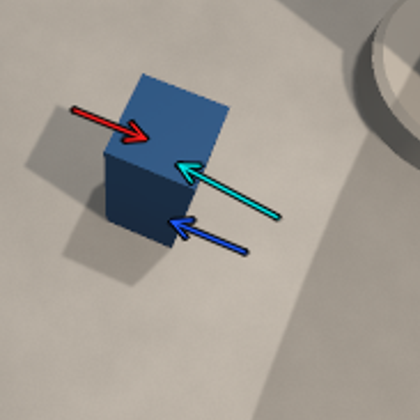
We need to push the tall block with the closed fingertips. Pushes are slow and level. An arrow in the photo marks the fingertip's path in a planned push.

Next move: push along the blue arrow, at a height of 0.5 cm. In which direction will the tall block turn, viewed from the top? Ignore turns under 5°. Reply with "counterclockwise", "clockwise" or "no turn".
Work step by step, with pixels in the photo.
The push goes from (245, 252) to (172, 221).
In the photo, it goes mostly left.
The center of mass is at (158, 172). Projected to the push's height, it's at (153, 199).
The push's line passes below the center of mass.
Pushing left, below the center of mass, turns it clockwise.
Answer: clockwise
